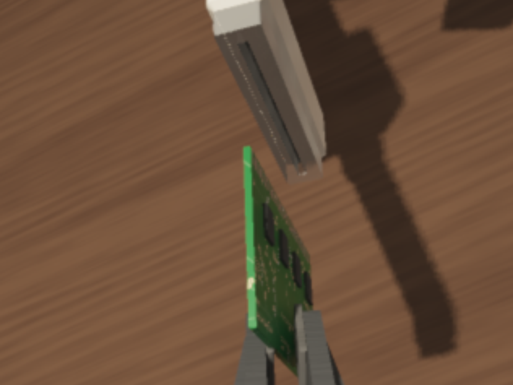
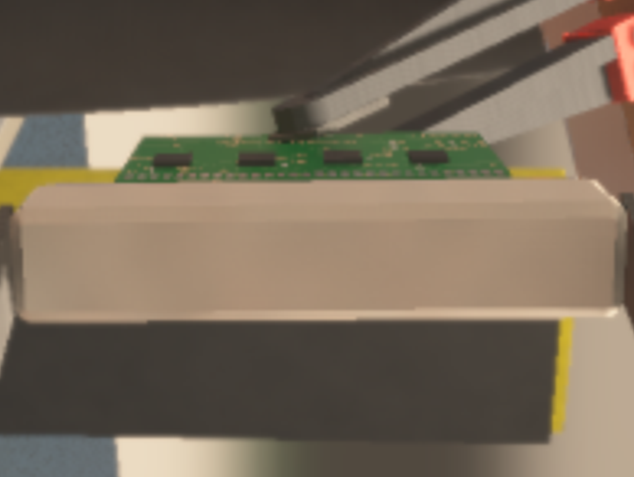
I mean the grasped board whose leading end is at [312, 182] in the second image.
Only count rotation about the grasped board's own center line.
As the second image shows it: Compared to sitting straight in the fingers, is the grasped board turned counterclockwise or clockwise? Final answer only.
Clockwise

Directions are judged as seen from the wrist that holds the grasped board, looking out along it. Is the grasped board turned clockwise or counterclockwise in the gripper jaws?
Counterclockwise
